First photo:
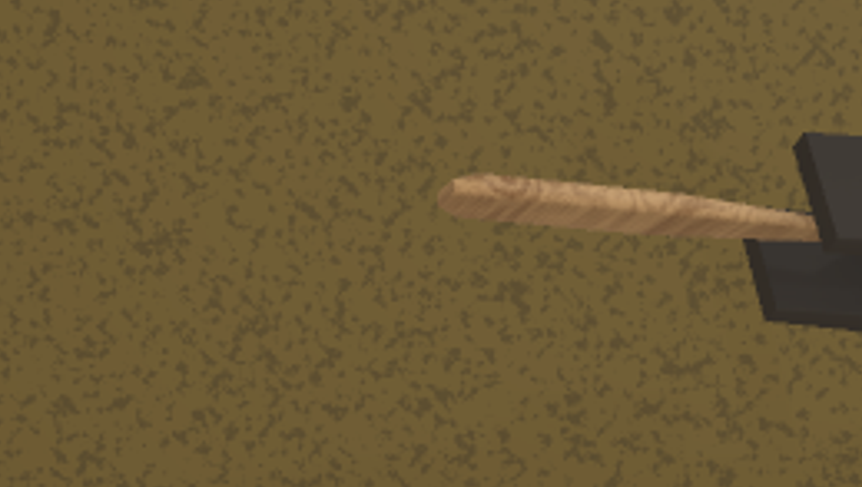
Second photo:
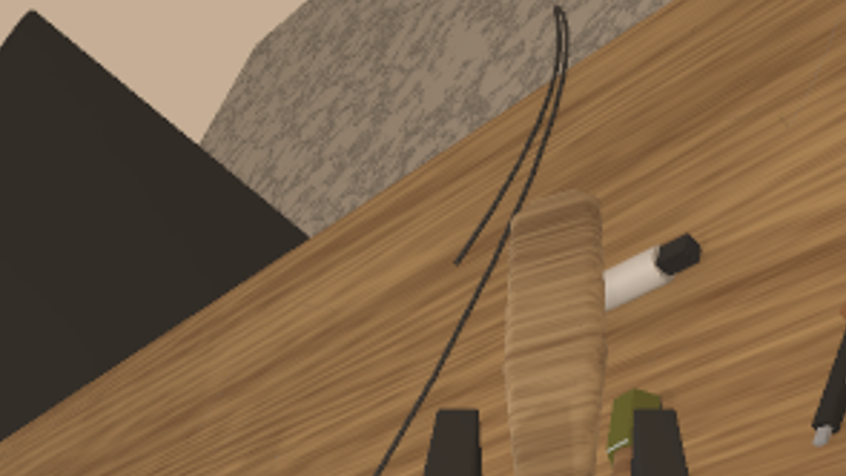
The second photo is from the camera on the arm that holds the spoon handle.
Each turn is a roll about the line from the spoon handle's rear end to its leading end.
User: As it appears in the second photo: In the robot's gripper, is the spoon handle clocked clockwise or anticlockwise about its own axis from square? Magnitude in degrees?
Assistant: Anticlockwise, 18°
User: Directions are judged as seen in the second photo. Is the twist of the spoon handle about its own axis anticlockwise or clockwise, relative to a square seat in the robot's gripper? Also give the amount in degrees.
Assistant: Anticlockwise, 18°
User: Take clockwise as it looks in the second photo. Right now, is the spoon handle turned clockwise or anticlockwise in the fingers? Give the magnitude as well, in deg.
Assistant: Anticlockwise, 18°
